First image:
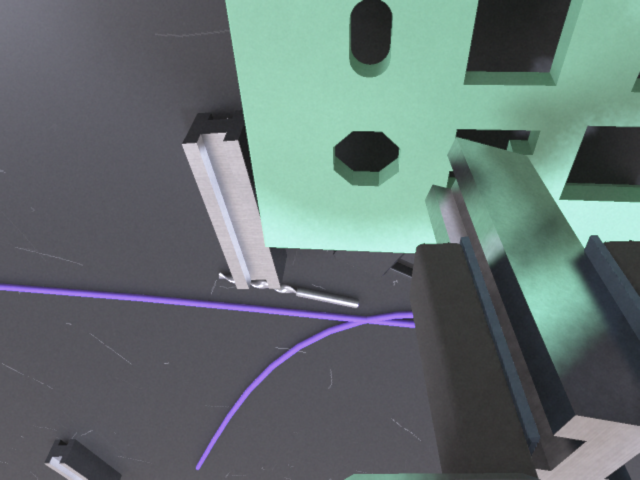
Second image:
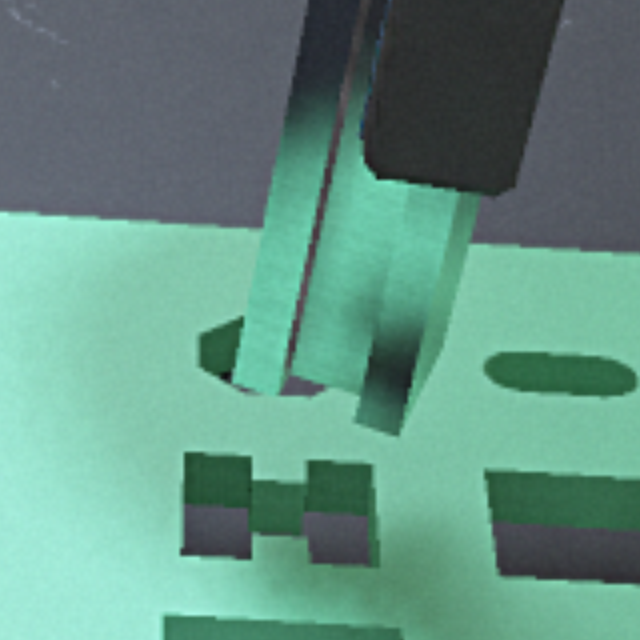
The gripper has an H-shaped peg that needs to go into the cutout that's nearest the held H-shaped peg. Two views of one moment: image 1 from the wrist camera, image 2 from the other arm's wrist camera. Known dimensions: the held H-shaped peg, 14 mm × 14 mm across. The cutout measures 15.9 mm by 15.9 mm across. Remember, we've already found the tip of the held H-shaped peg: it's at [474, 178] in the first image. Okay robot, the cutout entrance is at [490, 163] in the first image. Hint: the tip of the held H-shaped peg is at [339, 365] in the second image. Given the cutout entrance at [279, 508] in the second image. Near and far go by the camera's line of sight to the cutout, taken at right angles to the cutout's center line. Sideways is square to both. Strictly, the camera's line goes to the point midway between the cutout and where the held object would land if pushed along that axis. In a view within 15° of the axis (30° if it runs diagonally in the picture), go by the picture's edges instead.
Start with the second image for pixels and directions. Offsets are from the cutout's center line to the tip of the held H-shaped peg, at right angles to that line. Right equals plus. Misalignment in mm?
3.6 mm

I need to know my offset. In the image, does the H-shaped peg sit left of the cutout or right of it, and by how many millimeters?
Right of it, 3.6 mm

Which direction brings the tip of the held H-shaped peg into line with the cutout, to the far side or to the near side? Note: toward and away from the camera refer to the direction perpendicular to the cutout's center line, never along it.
near side

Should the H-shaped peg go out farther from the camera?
No

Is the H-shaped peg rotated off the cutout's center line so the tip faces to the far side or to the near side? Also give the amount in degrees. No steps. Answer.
far side, 5°

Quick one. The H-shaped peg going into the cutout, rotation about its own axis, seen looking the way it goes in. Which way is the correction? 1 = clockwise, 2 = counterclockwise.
2

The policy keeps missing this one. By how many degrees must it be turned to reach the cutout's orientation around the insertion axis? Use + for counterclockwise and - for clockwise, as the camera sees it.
17°

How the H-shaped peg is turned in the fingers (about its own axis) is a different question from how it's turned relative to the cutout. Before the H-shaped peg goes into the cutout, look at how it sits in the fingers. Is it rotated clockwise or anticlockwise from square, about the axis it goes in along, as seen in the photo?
It's rotated clockwise from square.

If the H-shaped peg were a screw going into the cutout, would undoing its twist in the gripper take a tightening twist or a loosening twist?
It would take a loosening twist of 17 degrees.

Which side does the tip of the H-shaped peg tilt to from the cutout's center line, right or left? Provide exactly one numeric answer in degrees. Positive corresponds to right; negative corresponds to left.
-6

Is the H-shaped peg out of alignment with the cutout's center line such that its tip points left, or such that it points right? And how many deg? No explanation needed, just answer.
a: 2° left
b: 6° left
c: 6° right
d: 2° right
b

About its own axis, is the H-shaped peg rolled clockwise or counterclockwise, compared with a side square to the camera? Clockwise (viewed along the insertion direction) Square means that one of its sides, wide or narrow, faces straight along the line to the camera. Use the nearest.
clockwise
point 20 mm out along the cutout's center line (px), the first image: [506, 230]
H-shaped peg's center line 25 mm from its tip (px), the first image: [513, 270]
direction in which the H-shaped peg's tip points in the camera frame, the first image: [0.00, -0.64, 0.77]
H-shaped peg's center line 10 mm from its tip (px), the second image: [362, 262]
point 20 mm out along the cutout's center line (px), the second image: [300, 289]
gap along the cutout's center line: 10.7 mm
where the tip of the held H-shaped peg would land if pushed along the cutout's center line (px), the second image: [327, 477]
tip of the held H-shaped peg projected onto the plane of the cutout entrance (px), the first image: [467, 145]

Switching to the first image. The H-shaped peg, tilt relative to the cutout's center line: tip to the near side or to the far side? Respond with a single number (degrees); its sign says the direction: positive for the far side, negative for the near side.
3

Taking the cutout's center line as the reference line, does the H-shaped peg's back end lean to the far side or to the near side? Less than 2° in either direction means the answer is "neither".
near side
